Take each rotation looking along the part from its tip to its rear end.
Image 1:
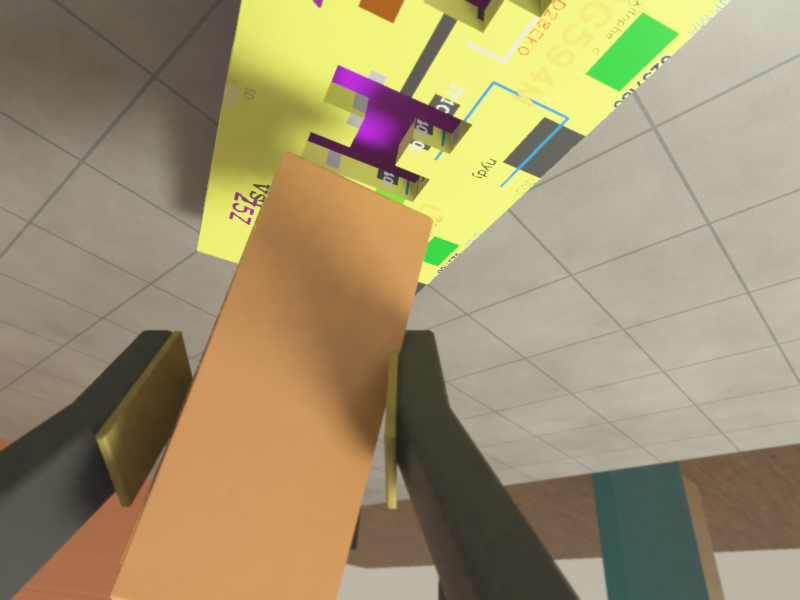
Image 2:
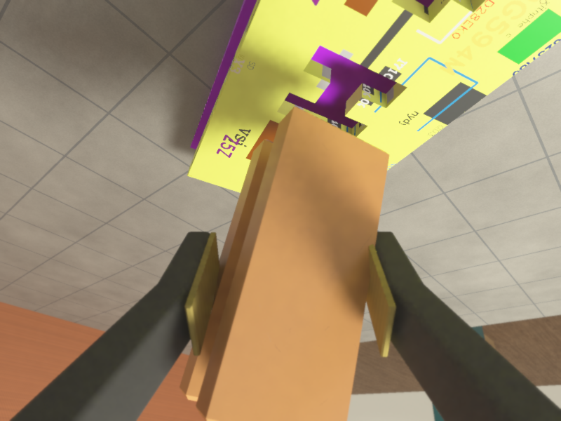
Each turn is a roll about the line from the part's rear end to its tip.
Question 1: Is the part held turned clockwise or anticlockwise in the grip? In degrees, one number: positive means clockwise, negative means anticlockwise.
-26
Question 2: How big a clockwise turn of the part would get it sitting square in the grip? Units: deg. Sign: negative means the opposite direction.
26
